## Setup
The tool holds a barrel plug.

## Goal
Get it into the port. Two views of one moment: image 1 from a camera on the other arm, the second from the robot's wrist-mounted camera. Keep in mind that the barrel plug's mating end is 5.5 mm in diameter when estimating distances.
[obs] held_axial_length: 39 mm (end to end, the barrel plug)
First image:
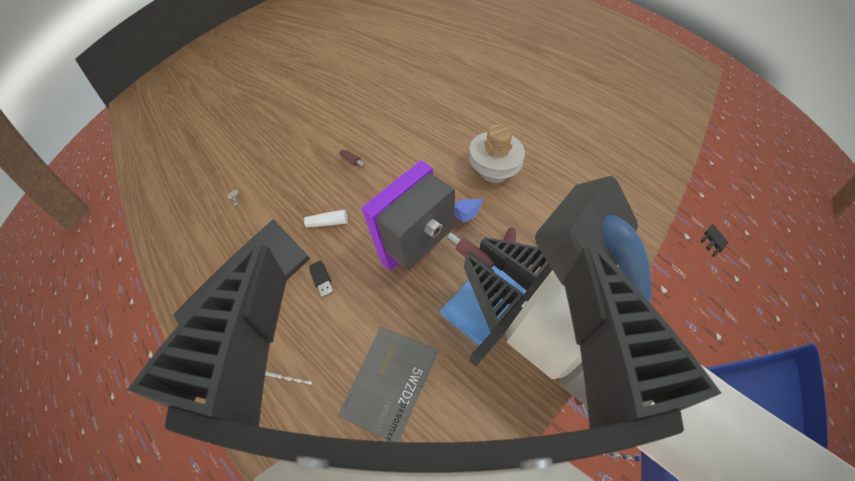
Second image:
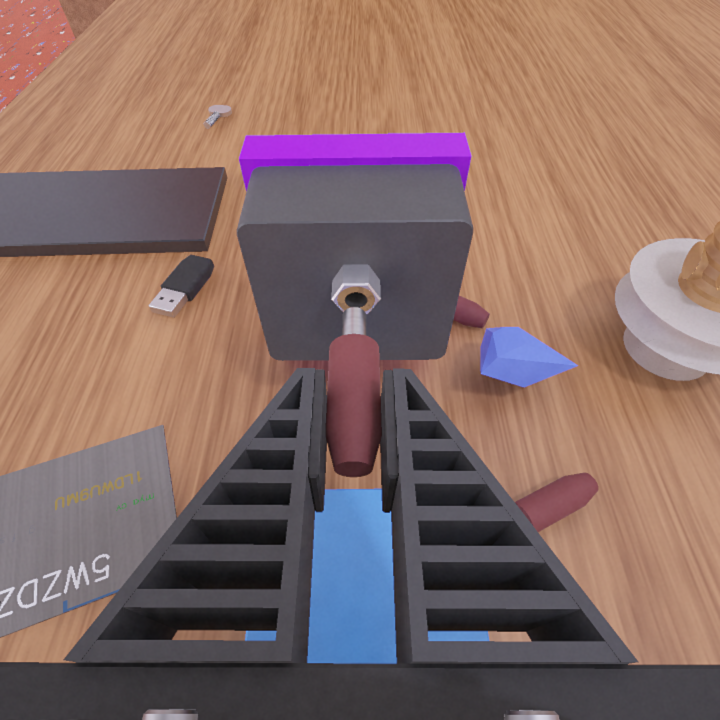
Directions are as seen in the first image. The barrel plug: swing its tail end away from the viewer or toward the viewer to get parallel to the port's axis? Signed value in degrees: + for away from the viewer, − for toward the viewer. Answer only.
0
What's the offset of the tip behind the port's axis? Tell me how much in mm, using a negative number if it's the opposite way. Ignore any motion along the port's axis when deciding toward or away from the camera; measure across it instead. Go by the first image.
-7.2
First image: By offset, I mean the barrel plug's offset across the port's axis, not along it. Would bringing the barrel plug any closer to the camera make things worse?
Yes
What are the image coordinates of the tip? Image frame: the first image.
(448, 234)
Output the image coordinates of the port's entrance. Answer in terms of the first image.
(437, 231)
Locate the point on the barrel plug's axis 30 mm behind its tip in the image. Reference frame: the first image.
(481, 259)
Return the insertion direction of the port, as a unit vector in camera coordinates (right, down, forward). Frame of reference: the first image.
[-0.72, -0.57, 0.39]
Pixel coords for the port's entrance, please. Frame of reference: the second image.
(356, 300)
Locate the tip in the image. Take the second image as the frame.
(354, 312)
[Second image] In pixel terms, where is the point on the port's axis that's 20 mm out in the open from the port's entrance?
(355, 361)
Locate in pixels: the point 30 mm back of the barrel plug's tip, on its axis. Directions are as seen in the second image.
(353, 426)
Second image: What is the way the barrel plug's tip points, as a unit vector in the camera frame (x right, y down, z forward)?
[0.00, -0.80, 0.60]
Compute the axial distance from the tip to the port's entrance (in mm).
11.8 mm
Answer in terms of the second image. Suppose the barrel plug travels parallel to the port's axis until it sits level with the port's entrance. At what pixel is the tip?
(354, 278)
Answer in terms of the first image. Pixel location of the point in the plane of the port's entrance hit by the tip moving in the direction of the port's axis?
(436, 225)
